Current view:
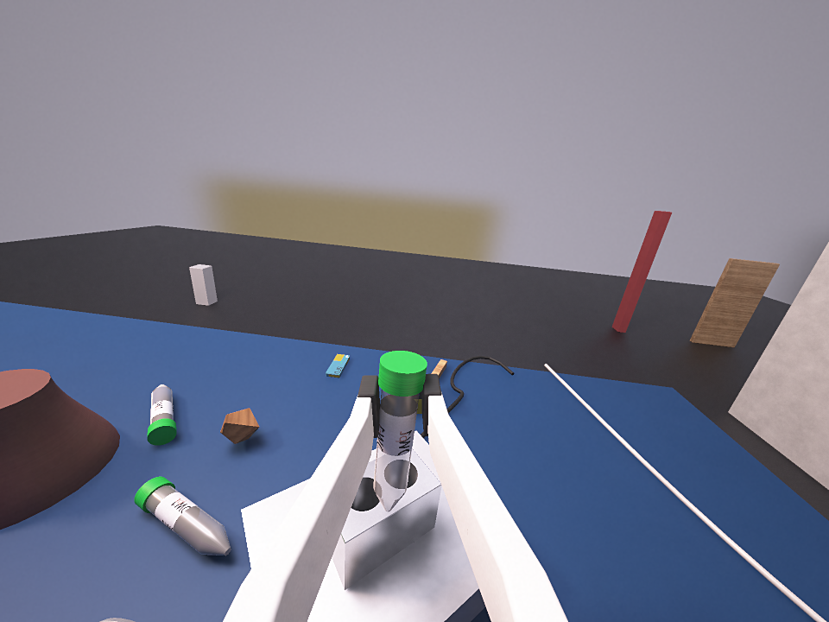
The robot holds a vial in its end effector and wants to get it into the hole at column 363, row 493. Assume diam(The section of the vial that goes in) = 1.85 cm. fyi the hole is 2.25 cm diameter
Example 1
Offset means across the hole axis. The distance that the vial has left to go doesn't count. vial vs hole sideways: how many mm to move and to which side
15 mm, left
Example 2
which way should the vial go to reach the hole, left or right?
left
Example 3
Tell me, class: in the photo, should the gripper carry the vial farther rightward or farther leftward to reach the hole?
It should carry it farther leftward.
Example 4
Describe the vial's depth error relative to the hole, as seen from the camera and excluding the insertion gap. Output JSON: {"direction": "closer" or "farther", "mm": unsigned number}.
{"direction": "closer", "mm": 14}
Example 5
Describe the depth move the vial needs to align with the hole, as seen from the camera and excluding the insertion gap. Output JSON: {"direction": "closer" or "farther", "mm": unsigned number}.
{"direction": "farther", "mm": 14}
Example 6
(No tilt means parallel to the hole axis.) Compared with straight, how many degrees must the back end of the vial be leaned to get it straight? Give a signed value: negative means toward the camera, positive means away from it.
-3°
